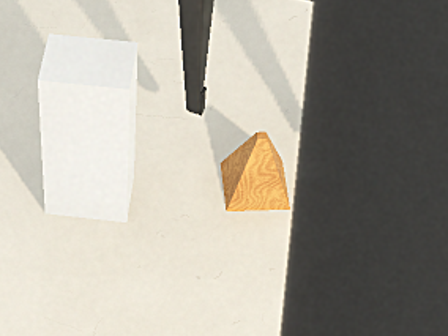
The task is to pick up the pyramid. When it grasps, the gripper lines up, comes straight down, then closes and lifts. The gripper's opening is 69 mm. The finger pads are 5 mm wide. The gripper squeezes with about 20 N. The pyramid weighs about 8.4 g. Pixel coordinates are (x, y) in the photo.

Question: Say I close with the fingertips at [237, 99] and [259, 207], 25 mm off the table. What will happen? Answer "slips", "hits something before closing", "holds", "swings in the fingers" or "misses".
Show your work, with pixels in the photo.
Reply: Way in: clear.
The fingers overlap it by 9 mm from their tips.
Width at the pads: 12 mm
Once gripped, the pads press on it about 20° from head-on.
Weight: about 8.4 g
Center of mass: [256, 171], 5 mm horizontally from the middle of where it's gripped
The pads can hold that.
Answer: holds
